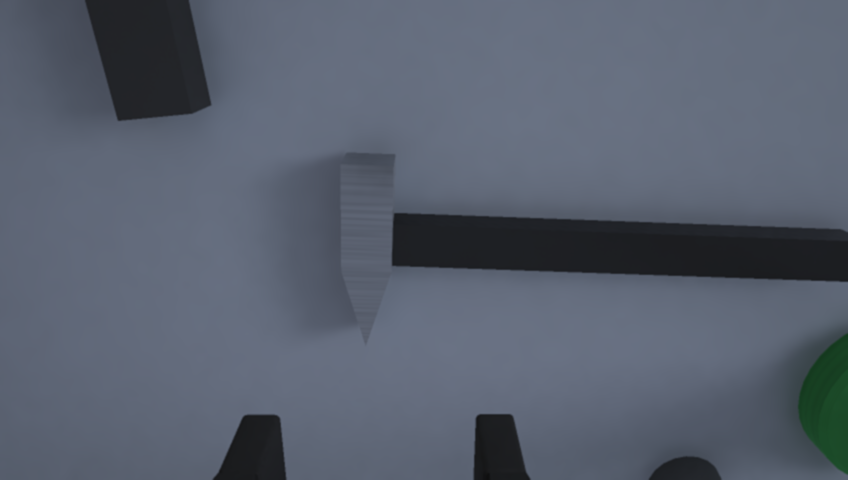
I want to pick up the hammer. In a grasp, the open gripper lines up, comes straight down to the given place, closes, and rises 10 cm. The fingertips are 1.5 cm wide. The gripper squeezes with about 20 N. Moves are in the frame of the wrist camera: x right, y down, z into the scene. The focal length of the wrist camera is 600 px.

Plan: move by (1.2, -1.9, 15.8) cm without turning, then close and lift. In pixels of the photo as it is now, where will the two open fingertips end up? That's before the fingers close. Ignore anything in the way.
(386, 295) and (472, 294)

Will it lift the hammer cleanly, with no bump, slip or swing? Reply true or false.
false

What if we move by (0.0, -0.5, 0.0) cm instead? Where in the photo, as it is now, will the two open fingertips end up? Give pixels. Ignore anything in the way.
(283, 423) and (474, 423)

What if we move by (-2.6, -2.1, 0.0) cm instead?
(162, 351) and (353, 350)

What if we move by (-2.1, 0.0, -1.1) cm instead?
(164, 467) and (373, 467)

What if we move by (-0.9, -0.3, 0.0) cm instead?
(240, 436) and (430, 435)

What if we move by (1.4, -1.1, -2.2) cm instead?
(333, 427) and (562, 426)

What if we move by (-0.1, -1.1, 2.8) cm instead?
(303, 367) and (459, 366)

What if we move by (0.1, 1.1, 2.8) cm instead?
(313, 453) and (469, 452)
